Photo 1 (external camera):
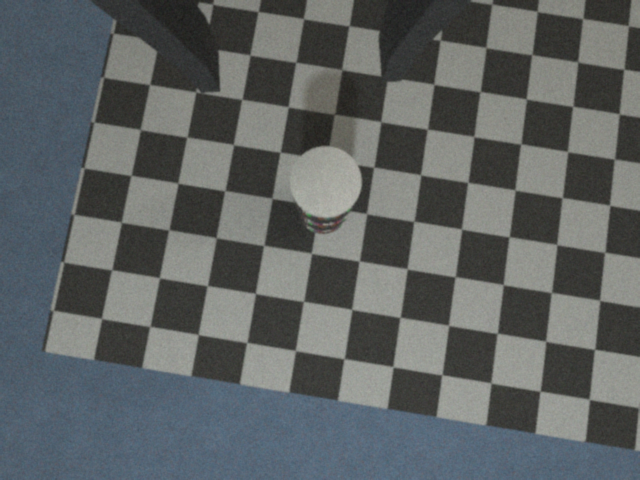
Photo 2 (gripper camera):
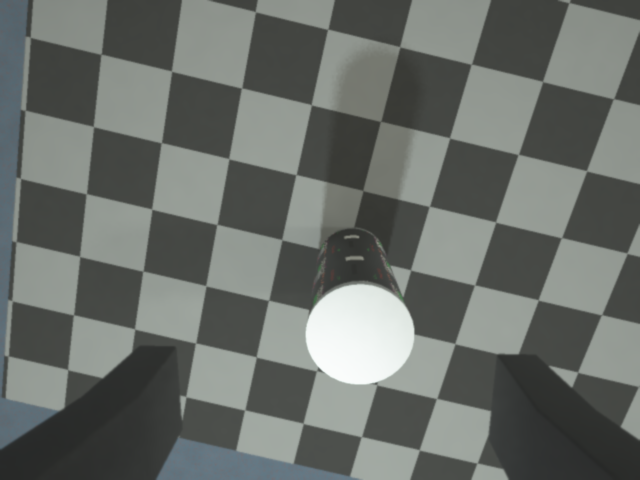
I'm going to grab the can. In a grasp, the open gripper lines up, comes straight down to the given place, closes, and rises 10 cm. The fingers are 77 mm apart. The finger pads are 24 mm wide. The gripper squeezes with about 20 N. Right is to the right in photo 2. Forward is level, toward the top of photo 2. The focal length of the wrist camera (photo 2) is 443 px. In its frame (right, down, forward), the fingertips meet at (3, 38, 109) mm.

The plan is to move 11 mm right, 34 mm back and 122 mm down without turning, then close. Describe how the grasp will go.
It's held firmly, and lifts cleanly.

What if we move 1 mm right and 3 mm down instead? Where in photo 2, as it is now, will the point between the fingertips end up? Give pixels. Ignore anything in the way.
(338, 386)

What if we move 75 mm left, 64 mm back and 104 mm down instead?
(189, 386)

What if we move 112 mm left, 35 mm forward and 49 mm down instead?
(10, 214)

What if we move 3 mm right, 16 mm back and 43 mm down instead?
(343, 364)
